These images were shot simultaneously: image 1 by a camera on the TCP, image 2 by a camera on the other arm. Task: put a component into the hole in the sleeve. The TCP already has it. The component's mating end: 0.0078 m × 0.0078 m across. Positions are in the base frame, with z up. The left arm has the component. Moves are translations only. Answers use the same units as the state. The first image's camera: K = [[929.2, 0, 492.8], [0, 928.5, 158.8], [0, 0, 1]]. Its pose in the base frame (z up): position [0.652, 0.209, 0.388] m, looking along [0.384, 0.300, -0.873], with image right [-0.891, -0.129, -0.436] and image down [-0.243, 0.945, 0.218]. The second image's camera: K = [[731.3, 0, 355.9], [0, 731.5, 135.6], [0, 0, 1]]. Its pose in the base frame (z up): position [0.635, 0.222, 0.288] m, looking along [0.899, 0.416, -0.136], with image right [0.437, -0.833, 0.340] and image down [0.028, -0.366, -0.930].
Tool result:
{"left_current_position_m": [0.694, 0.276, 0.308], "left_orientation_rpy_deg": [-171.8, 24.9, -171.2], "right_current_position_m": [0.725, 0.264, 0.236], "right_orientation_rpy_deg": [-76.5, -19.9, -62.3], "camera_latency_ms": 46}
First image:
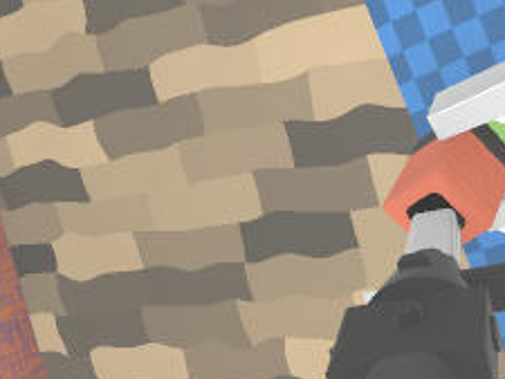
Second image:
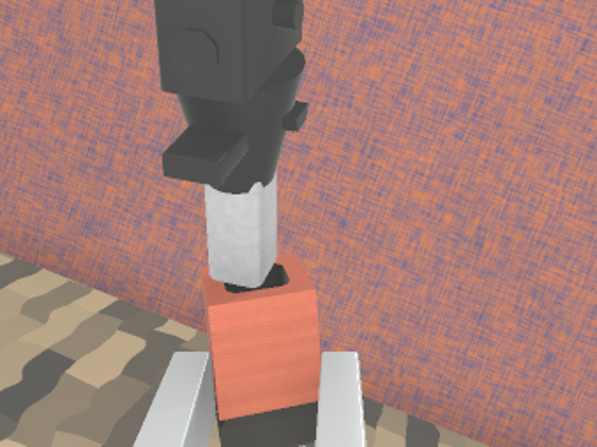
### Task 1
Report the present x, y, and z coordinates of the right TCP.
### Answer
[0.725, 0.264, 0.236]
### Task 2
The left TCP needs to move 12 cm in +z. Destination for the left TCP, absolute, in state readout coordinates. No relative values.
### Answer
[0.694, 0.276, 0.428]
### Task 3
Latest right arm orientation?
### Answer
[-76.5, -19.9, -62.3]
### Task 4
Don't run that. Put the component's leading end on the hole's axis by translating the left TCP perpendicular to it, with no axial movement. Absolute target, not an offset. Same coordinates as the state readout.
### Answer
[0.695, 0.275, 0.309]
